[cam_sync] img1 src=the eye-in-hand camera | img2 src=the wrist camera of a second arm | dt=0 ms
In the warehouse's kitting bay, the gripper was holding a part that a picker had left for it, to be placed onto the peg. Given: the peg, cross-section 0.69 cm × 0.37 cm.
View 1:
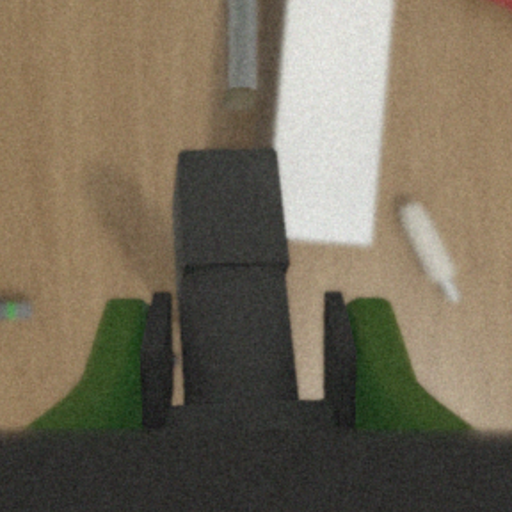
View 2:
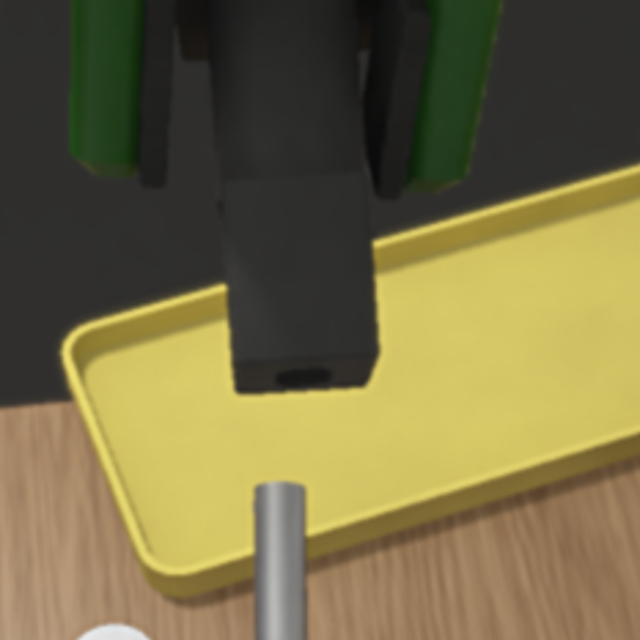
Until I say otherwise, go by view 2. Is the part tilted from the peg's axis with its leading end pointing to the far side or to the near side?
far side

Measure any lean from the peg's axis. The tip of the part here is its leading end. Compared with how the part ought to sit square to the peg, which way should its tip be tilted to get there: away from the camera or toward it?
Toward it

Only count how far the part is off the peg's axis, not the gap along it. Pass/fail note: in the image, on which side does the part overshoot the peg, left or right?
Right

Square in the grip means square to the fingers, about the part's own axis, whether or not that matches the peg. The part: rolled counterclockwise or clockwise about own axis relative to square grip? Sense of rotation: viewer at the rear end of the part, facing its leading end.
clockwise
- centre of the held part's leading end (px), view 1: (222,177)
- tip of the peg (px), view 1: (239,98)
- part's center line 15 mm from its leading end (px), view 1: (232,307)
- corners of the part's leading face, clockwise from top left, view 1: (178,147), (278,146), (261,203), (170,206)
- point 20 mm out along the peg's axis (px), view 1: (240,274)
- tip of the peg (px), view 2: (279,495)
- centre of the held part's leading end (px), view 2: (303,377)
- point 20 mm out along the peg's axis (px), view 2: (276,239)
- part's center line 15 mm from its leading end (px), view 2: (290,176)
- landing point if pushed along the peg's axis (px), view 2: (305,497)
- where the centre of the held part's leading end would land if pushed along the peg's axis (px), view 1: (222,99)
